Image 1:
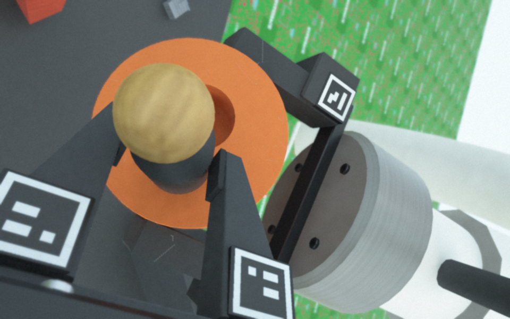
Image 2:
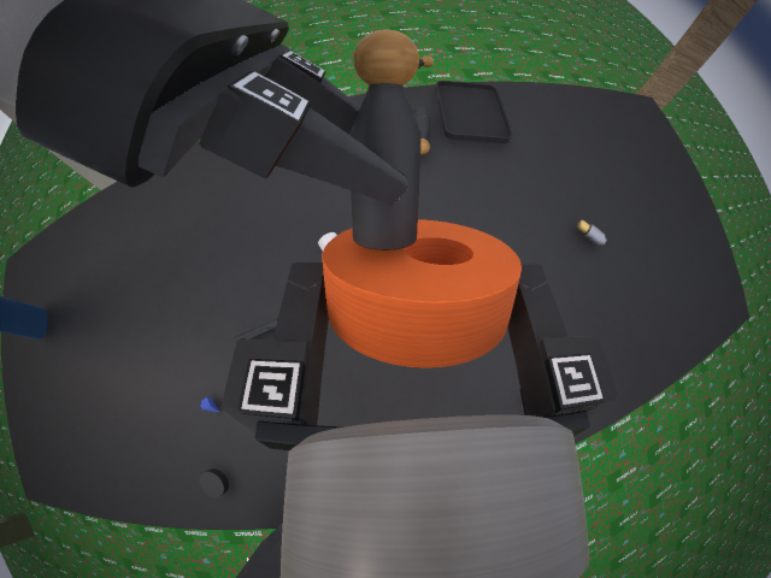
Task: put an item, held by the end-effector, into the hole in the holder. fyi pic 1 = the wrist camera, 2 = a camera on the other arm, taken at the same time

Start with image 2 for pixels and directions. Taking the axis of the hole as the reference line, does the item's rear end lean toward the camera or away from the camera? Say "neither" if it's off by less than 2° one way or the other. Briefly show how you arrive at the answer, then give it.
If it were straight, the item would be seen about 69° from end-on
It's seen about 69° from end-on
Its rear end leans 69 - 69 = 0°
Answer: neither
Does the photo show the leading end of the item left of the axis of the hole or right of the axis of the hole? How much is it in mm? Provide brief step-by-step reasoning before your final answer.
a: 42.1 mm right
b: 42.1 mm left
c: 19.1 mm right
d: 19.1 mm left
Leading end at [384, 238], hole at [438, 249]
Gap along the axis ≈ 4.4 mm
Pushed straight in, it lands at [384, 250]
Its miss has a component of 54.2 px left
Scale that way ≈ 2.84 px/mm
Offset = 54.2 / 2.84 = 19.1 mm
Answer: d
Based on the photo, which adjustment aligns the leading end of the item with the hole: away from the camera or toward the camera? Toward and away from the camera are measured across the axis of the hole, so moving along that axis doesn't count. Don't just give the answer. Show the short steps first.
Image 2: leading end at [384, 238], hole at [438, 249]
Image 1: leading end at [179, 162], hole at [201, 116]
Let g be the gap along the axis, d the offset away from image 2's camera, and s the offset to the right in image 2
s ≈ -19.1 mm
In image 2 it looks 2.4 mm out along the axis: 0.93 g + 0.38 d + 0.03 s = 2.4
In image 1 it looks -7.2 mm across the axis (right is positive): -0.87 d + 0.5 s = -7.2
Solving: g = 4.3 mm, d = -2.7 mm
Answer: Away
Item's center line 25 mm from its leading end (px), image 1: [175, 148]
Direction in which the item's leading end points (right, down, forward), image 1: [-0.13, 0.16, 0.98]
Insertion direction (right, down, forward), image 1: [-0.13, 0.16, 0.98]
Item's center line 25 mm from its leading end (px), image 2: [385, 166]
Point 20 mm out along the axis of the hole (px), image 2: [443, 195]
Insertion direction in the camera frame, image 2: [-0.01, 0.86, 0.52]
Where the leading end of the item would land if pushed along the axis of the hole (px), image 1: [180, 164]
